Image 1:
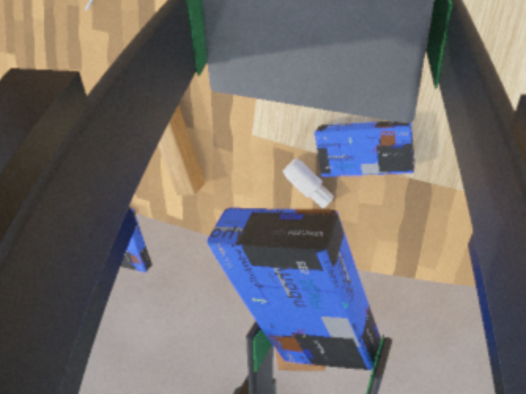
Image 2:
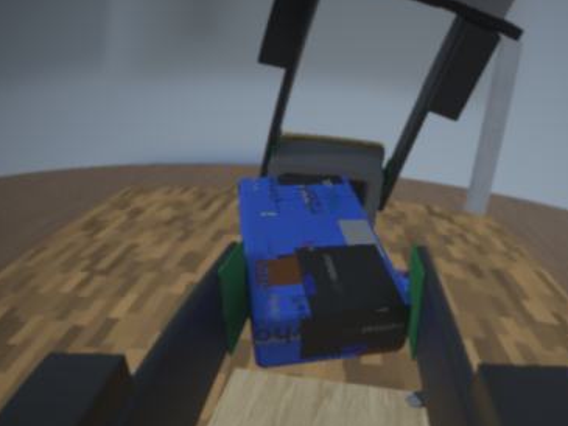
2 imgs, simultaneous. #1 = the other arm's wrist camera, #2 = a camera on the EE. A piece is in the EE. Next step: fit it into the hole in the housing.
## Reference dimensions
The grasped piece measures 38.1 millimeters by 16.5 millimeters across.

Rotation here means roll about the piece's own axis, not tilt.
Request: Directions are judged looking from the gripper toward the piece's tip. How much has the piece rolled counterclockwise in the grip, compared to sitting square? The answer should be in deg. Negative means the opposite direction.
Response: -5
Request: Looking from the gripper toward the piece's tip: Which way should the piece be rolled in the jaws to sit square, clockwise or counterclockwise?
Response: Counterclockwise
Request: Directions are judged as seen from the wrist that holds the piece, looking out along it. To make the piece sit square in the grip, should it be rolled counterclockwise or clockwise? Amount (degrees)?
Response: Counterclockwise, 5°
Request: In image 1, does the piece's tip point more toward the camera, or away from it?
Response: Toward
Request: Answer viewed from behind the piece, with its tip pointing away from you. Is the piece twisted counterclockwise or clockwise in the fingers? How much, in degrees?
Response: Clockwise, 5°
